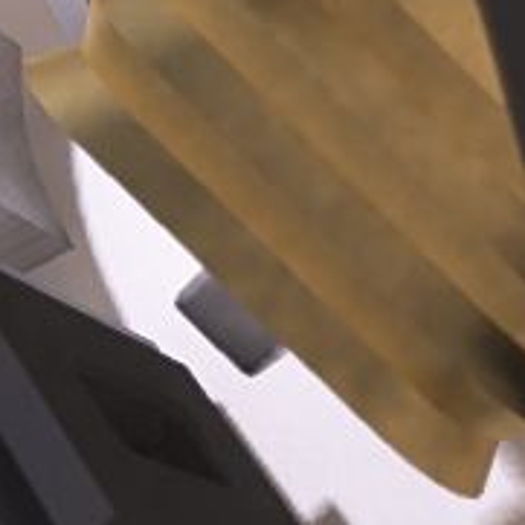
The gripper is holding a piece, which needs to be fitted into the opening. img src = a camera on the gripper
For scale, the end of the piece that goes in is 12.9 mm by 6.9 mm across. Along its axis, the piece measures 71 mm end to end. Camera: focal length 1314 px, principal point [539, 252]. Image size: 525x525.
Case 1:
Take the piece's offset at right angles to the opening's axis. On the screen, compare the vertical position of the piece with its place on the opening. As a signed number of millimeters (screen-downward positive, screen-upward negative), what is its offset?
-1 mm

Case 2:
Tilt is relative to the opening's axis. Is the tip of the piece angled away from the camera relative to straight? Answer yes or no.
yes

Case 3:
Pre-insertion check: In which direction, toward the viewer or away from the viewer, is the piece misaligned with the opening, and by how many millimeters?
Away from the viewer, 1 mm

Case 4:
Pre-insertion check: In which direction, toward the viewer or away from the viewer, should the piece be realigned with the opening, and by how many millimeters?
Toward the viewer, 1 mm

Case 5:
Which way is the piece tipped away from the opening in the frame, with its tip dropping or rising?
dropping

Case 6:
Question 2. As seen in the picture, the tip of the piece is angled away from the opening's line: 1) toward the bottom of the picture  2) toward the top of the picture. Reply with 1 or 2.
1
